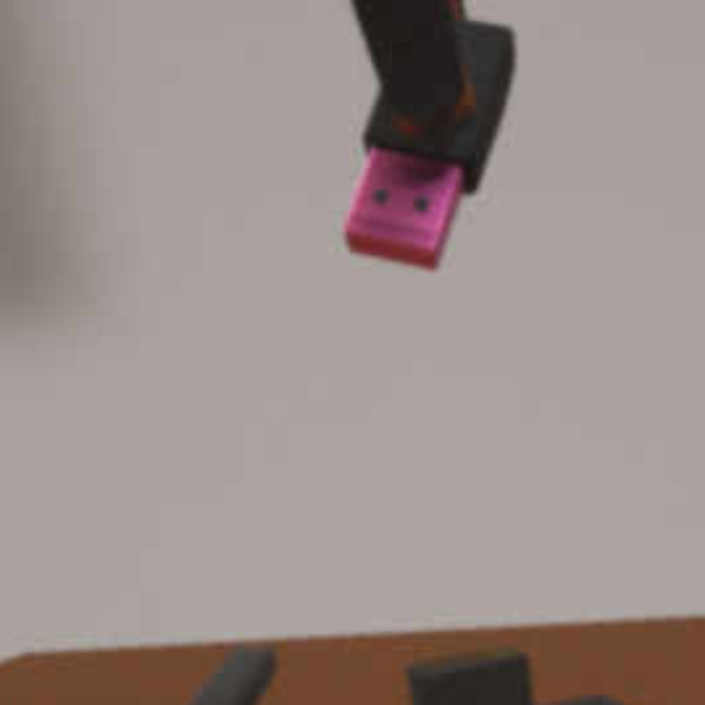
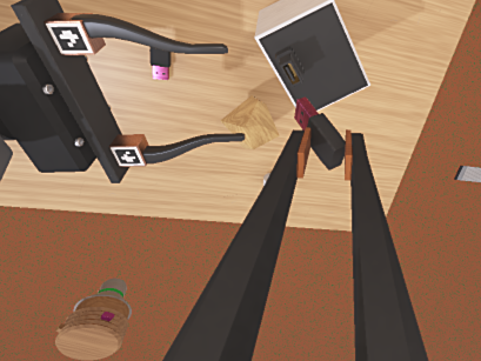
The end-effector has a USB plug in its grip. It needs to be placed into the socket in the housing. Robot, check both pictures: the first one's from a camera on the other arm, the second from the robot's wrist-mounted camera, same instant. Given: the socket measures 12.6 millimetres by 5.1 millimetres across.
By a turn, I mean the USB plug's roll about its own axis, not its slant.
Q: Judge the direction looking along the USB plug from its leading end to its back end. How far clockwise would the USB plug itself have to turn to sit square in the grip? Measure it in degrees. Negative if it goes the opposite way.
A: 12
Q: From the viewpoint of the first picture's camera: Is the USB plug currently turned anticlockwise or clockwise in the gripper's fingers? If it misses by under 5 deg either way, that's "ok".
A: anticlockwise
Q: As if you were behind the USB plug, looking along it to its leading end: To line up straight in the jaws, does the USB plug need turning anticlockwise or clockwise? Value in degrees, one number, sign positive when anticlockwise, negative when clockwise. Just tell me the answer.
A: 12
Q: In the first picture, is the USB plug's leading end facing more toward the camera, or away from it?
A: toward
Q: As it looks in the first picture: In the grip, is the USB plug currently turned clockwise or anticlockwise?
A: anticlockwise
